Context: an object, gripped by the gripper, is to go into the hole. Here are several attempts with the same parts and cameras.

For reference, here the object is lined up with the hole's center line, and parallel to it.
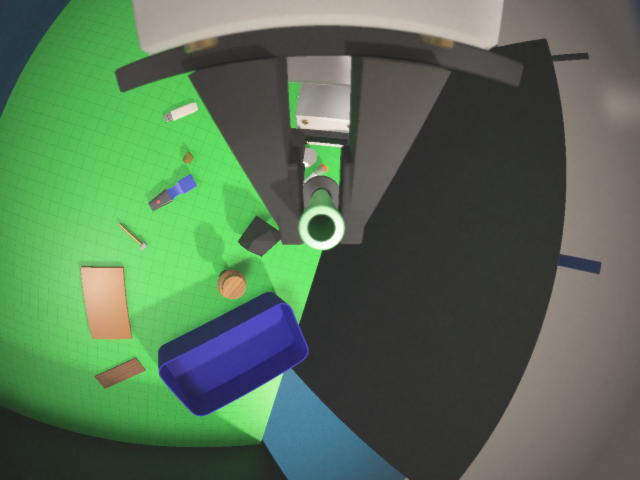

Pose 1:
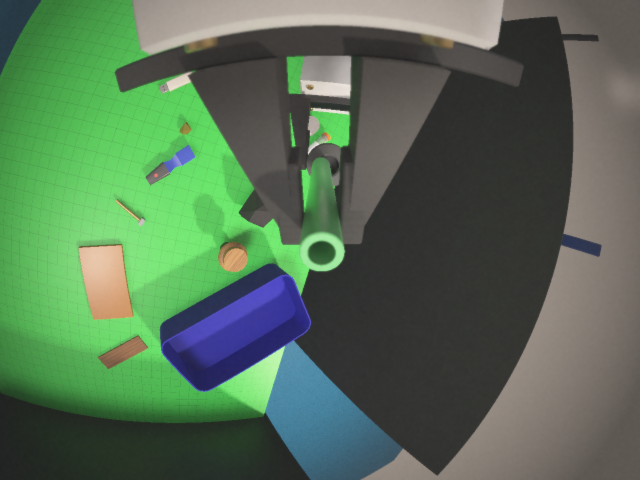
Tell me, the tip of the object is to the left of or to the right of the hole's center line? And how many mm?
Left, 4.4 mm
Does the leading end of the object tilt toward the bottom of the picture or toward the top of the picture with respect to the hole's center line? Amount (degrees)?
Up, 7.7°
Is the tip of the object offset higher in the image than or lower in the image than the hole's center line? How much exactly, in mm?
Lower, 0.1 mm
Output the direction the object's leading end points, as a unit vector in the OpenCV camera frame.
[0.00, -0.47, 0.88]

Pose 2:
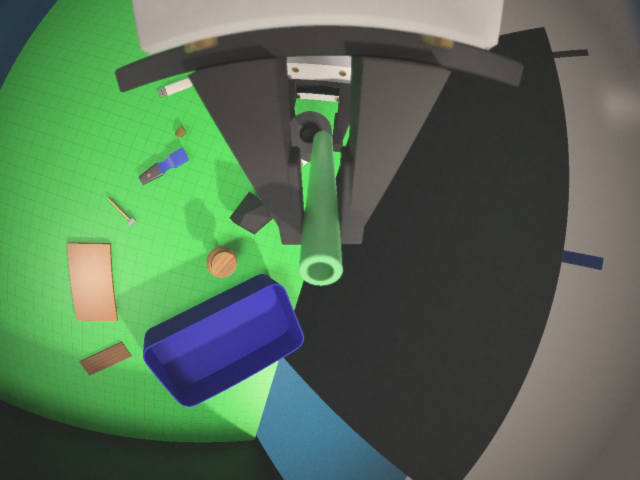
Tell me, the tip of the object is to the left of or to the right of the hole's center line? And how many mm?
Right, 7.3 mm
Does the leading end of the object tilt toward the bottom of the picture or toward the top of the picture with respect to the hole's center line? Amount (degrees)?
Up, 26.6°
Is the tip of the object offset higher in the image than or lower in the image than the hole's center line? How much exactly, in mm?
Lower, 5.2 mm
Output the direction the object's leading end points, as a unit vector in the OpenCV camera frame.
[0.01, -0.64, 0.77]

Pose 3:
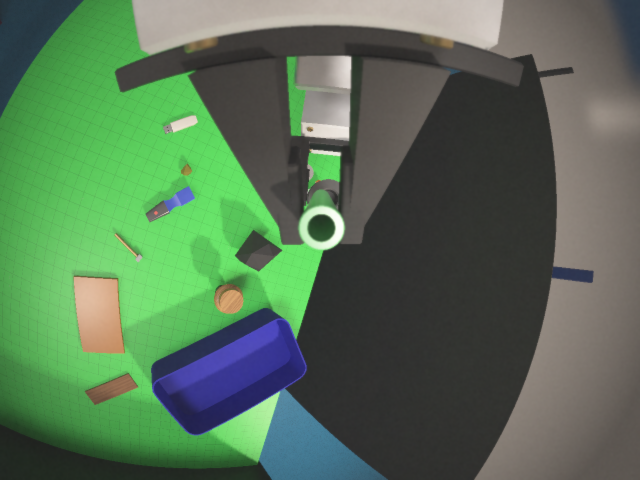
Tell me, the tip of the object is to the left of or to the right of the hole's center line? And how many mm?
Left, 5.1 mm
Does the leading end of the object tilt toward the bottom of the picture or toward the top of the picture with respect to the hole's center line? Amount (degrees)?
Up, 5.2°
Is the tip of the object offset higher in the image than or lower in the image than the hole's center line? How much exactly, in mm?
Higher, 0.4 mm
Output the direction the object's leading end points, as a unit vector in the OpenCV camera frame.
[0.00, -0.23, 0.97]

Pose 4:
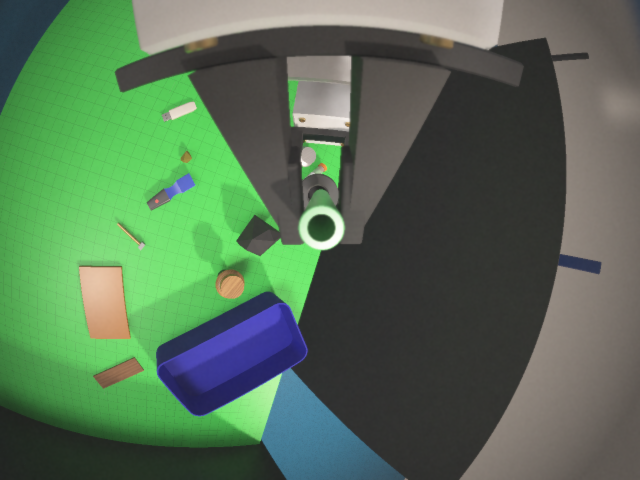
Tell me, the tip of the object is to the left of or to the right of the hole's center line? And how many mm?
Right, 2.0 mm
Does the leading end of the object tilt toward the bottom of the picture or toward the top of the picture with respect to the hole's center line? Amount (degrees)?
0.0°
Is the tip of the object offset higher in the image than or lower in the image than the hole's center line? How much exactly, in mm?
Lower, 1.2 mm
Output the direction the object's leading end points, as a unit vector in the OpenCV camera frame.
[0.00, -0.23, 0.97]
